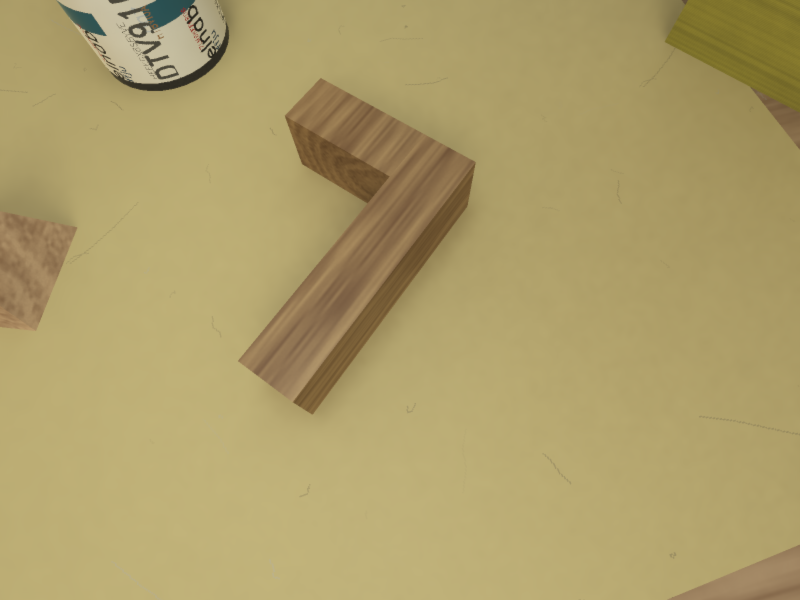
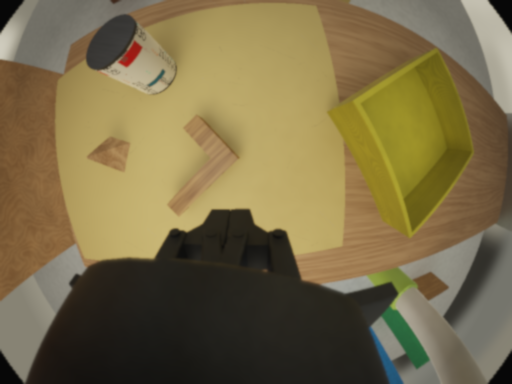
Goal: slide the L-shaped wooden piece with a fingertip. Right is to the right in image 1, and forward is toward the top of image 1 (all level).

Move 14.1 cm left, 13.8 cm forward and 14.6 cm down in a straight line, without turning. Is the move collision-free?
No.
